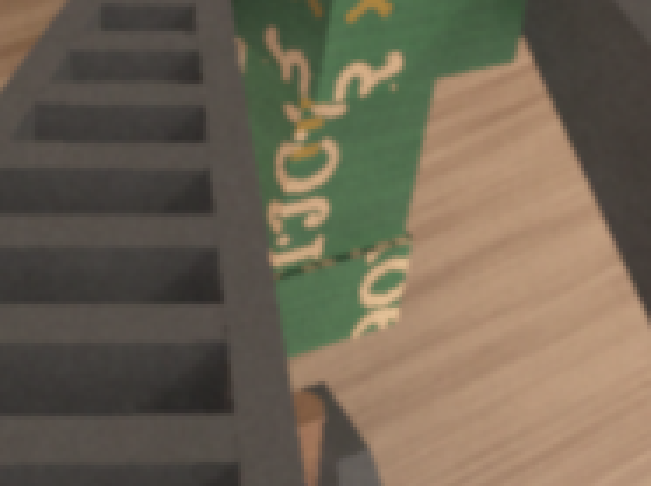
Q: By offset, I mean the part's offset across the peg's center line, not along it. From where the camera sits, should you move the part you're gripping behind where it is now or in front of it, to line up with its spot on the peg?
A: In front
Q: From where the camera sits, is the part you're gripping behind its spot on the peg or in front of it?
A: Behind
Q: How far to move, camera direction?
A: 3.0 mm toward the camera.
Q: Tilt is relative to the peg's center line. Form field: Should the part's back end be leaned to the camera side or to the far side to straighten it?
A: The back end should be leaned 2° to the camera side.
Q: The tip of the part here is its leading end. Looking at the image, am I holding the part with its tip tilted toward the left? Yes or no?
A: Yes
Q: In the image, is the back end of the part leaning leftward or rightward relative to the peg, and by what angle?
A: Rightward, 4°
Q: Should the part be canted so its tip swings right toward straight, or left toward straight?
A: Right
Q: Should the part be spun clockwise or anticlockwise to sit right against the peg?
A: clockwise
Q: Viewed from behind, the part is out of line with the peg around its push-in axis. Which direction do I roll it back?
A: Clockwise
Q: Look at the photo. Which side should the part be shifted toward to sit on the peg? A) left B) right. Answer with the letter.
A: A
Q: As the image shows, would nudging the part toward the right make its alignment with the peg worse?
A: Yes
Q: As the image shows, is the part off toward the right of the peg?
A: Yes
